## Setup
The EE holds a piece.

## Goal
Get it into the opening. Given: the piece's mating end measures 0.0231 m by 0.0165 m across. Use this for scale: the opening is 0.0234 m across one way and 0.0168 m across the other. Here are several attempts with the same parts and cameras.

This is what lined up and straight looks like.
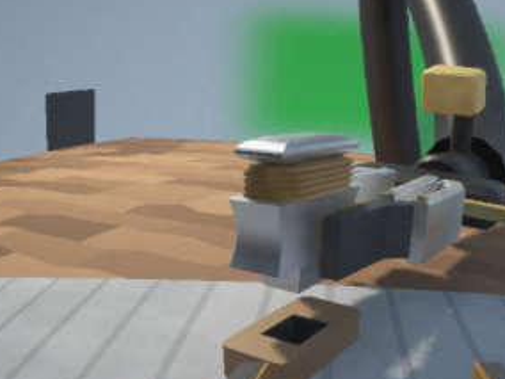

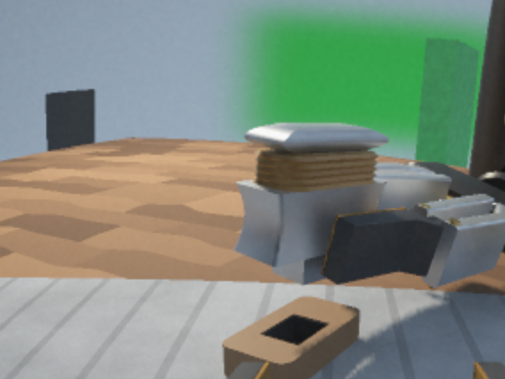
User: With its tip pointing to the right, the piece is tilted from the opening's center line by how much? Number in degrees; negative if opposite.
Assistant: -2
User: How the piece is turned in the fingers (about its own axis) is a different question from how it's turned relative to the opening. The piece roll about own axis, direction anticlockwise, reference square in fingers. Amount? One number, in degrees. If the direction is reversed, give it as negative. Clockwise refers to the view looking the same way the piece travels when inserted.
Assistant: 0
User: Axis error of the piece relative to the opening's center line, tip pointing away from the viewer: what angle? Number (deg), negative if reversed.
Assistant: 1
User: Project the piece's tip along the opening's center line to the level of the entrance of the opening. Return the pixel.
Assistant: (306, 331)

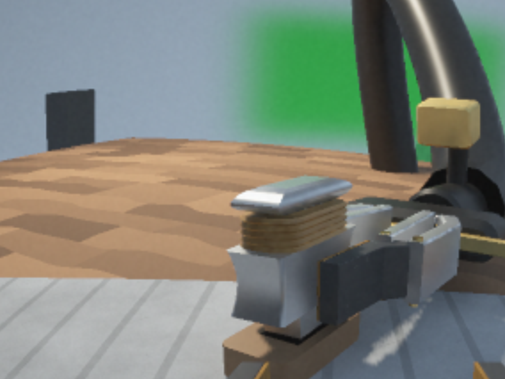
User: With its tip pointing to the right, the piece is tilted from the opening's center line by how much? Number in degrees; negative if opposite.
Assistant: 2
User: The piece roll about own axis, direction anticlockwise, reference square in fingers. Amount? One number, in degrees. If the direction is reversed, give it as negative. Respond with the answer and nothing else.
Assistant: 2
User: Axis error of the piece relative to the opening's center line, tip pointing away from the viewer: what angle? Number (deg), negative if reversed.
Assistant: -1
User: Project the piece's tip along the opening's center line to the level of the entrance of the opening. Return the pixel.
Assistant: (297, 331)

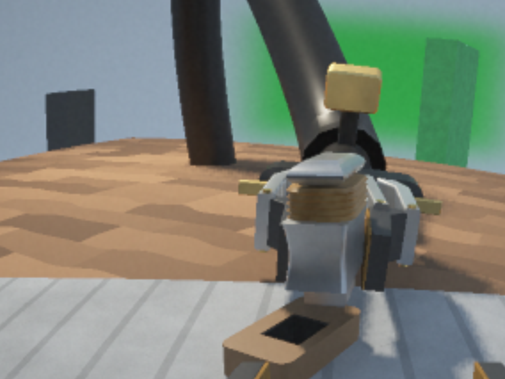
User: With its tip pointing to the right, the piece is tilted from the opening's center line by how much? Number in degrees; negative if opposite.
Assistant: 3
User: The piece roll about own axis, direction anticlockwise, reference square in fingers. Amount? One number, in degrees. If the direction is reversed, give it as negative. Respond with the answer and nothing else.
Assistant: -9
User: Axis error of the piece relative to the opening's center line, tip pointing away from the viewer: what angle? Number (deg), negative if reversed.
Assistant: -1
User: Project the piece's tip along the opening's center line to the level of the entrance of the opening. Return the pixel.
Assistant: (328, 322)

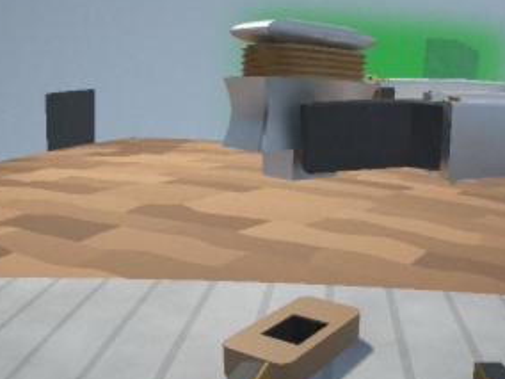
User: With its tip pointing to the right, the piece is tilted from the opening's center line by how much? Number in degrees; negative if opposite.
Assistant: 0
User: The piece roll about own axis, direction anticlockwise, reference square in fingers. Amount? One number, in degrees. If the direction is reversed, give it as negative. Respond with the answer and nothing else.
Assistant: 29
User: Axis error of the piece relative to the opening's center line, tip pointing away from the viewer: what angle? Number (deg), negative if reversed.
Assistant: 0
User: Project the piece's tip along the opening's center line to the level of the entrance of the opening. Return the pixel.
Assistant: (295, 326)

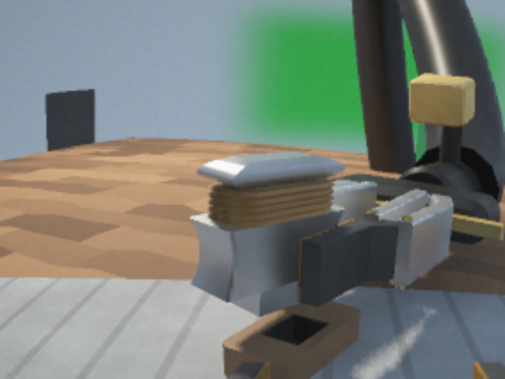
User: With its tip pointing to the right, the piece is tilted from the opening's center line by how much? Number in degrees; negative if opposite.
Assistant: -2
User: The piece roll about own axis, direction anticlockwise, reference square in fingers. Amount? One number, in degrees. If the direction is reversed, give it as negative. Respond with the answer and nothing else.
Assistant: -12
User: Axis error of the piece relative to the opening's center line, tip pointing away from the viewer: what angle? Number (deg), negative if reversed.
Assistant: 2
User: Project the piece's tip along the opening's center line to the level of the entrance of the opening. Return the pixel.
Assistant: (267, 333)

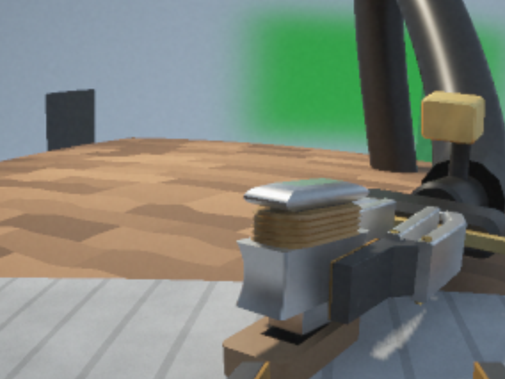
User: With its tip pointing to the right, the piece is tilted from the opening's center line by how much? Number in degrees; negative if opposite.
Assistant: -2
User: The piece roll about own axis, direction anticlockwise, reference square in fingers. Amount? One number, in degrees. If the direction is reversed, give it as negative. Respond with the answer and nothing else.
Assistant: -5
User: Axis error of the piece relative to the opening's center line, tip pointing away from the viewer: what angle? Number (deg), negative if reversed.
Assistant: -3
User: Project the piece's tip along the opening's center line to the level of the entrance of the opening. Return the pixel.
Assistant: (302, 327)

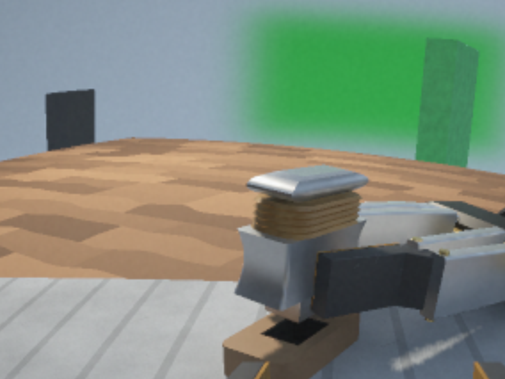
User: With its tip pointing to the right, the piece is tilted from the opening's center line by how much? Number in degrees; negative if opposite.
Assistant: -4
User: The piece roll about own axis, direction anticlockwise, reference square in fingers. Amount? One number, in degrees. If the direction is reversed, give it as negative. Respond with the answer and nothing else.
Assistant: 20
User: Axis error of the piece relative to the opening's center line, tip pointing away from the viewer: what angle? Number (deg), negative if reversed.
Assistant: 1
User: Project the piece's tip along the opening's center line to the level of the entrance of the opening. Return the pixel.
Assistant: (297, 324)
